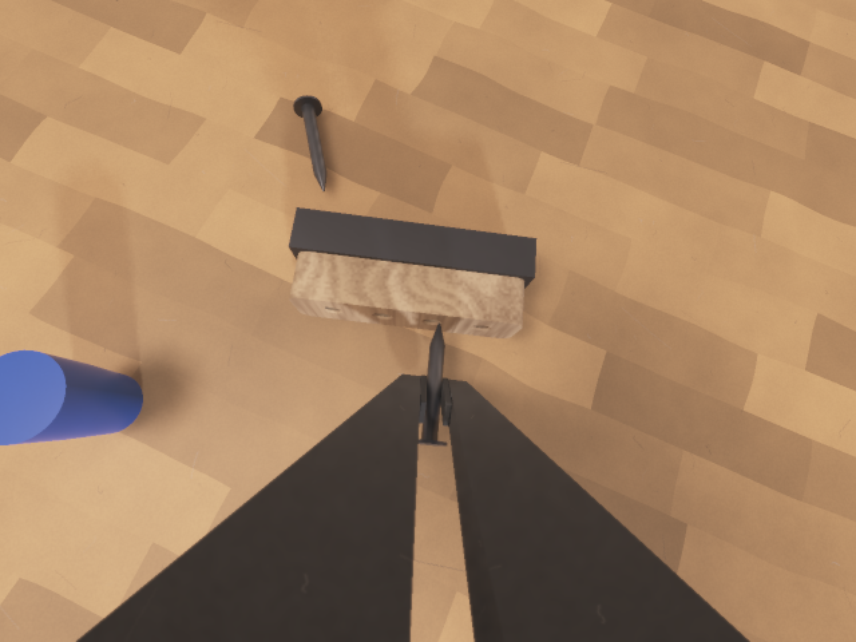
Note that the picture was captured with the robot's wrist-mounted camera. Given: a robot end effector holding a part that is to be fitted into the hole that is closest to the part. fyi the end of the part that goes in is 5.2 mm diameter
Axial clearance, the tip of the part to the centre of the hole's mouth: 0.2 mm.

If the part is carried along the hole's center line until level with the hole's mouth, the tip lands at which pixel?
(439, 323)

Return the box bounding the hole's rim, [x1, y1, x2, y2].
[423, 320, 440, 324]

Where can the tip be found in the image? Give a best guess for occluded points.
(439, 323)

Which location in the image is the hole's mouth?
(431, 322)

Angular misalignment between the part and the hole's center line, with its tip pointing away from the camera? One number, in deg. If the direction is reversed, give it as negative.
5.0

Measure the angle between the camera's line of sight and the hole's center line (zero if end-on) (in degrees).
75.4 degrees

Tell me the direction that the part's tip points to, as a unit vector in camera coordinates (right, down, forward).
[0.09, -0.94, 0.34]

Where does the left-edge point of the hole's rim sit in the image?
(423, 321)
